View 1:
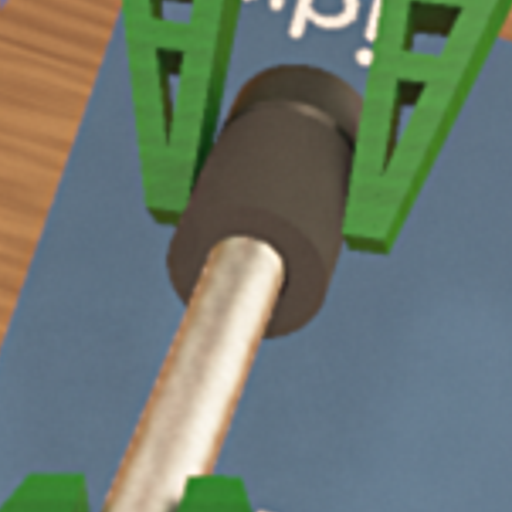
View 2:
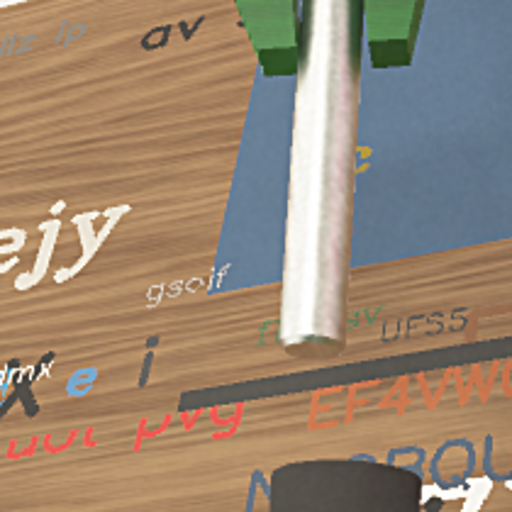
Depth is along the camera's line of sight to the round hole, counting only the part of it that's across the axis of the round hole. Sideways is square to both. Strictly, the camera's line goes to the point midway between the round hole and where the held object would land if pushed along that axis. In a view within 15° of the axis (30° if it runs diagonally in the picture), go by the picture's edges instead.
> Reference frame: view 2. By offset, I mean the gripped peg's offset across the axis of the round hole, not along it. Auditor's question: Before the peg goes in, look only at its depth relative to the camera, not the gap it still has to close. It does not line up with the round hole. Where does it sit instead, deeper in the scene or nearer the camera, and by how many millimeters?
Nearer the camera, 9 mm
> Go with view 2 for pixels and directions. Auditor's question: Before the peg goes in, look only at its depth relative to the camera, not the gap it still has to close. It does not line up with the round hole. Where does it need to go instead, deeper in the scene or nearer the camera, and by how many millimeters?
Deeper in the scene, 9 mm
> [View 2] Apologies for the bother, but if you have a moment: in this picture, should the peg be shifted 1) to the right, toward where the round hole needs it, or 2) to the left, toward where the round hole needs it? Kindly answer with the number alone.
1
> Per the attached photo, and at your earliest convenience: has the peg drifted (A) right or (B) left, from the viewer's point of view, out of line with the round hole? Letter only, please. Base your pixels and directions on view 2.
B
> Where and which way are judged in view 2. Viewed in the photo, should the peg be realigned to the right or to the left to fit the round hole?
Right
